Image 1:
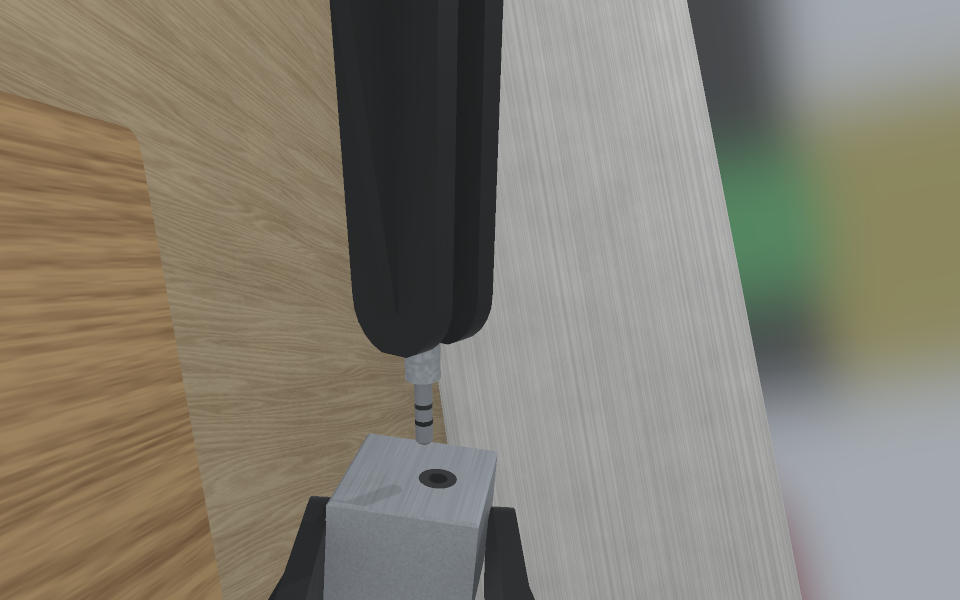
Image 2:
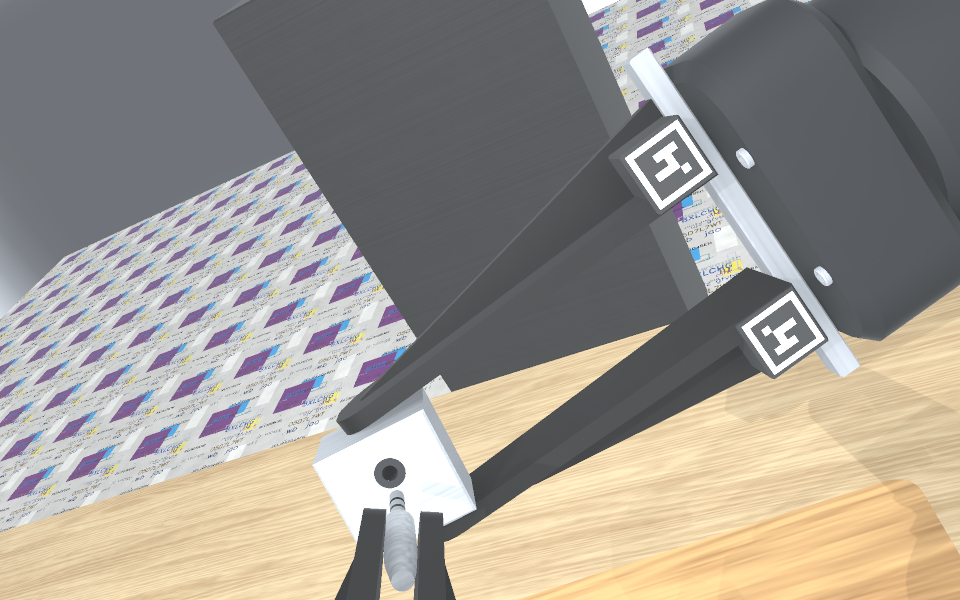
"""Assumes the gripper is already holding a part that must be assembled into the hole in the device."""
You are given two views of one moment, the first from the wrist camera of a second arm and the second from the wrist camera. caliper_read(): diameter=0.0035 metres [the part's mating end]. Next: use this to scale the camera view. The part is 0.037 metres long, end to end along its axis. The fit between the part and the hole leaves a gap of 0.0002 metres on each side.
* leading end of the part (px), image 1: [424, 441]
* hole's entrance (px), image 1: [437, 478]
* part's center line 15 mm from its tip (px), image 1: [422, 372]
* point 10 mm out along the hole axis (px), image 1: [441, 434]
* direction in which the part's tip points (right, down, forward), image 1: [0.00, 0.95, 0.31]
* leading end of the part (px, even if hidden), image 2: [396, 495]
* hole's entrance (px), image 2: [389, 473]
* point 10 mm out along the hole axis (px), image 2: [388, 488]
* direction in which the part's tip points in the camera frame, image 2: [-0.13, -0.22, 0.97]
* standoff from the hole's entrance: 8 mm
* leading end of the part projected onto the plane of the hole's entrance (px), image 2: [397, 483]
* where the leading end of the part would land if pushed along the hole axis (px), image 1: [421, 477]
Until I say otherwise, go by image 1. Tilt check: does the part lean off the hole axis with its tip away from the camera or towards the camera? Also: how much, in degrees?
0°
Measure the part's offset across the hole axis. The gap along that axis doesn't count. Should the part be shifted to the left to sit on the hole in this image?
No
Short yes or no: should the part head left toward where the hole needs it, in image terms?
No
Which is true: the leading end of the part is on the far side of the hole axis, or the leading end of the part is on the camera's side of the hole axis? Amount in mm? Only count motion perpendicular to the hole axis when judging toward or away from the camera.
0 mm
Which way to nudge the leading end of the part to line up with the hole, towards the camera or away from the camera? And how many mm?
0 mm
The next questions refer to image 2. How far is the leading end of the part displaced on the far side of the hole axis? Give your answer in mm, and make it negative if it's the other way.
+3
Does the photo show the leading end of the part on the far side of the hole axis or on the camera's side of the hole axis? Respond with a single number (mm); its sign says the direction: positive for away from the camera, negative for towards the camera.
+3
